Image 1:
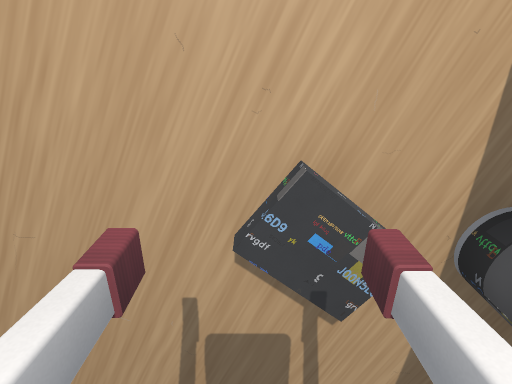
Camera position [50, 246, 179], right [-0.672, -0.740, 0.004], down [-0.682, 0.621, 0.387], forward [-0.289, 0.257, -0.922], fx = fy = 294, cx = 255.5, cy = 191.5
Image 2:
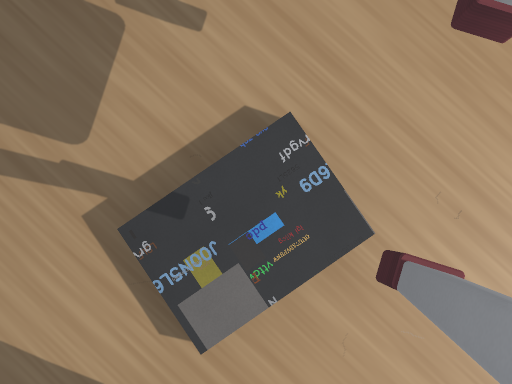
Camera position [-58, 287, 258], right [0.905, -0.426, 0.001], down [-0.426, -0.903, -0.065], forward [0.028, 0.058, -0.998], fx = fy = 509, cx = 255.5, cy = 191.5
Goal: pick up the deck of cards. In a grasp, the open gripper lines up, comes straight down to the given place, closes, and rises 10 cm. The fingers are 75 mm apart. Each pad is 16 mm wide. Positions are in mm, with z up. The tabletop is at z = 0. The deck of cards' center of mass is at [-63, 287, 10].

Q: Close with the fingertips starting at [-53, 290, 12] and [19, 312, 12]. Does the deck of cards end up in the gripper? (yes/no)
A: no
